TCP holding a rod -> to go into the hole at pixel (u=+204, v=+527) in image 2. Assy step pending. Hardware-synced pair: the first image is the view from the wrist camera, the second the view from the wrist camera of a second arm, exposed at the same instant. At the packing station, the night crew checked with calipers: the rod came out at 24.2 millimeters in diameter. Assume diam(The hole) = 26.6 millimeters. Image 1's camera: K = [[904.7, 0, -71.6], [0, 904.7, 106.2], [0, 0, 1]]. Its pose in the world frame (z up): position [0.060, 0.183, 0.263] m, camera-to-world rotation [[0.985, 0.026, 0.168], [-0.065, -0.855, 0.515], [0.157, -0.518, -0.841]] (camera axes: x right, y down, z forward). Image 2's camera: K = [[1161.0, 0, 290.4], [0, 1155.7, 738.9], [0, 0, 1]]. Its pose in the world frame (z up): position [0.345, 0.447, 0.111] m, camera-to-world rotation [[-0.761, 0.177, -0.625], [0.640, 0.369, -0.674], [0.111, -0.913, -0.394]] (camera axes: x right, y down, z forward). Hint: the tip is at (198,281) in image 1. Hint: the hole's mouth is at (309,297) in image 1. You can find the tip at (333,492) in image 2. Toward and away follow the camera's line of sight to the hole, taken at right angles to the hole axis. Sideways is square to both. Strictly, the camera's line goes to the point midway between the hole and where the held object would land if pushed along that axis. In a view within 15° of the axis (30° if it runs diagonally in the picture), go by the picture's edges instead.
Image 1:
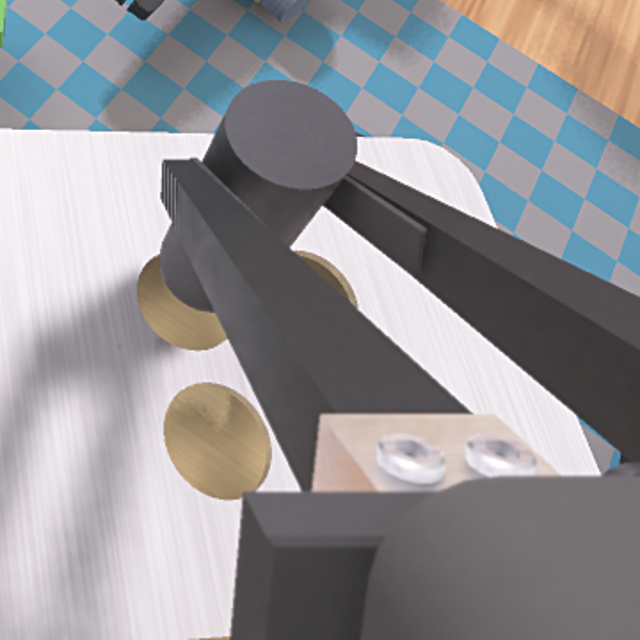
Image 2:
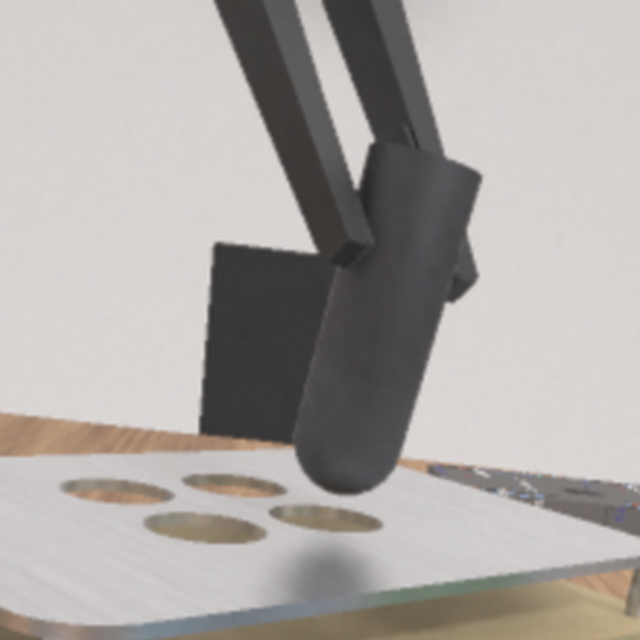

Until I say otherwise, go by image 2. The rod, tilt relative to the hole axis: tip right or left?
left

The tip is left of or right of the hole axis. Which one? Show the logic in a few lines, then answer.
Tip at (333,492), hole at (204,527)
Gap along the axis ≈ 6.4 mm
Pushed straight in, it lands at (330,520)
Its miss has a component of 123.6 px right
Scale that way ≈ 4.59 px/mm
Offset = 123.6 / 4.59 = 26.9 mm
Final answer: right

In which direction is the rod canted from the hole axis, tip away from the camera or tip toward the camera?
toward

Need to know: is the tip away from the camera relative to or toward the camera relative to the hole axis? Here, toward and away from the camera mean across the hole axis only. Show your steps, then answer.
Image 2: tip at (333,492), hole at (204,527)
Image 1: tip at (198,281), hole at (309,297)
Let g be the gap along the axis, d the offset away from image 2's camera, and s the offset to the right in image 2
s ≈ 26.9 mm
In image 2 it looks 10.4 mm out along the axis: 0.97 g + 0.23 d - 0.01 s = 10.4
In image 1 it looks -18.9 mm out along the axis: 0.6 g - 0.74 d - 0.3 s = -18.9
Solving: g = 6.3 mm, d = 19.8 mm
Final answer: away

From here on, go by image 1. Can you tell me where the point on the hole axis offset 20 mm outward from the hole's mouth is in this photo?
(352,269)

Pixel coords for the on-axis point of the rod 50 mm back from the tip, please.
(259,183)

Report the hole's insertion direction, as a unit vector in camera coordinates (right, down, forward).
[-0.16, 0.52, 0.84]

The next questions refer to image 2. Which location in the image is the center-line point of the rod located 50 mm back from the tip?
(398,261)

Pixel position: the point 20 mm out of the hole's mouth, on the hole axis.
(212,430)

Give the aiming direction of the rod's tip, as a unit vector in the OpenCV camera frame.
[-0.26, 0.91, 0.33]

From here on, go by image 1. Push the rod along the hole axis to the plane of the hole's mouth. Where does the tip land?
(188,289)

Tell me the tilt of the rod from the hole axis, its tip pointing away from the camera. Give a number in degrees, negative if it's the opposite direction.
6

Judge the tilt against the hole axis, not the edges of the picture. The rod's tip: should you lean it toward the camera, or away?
toward
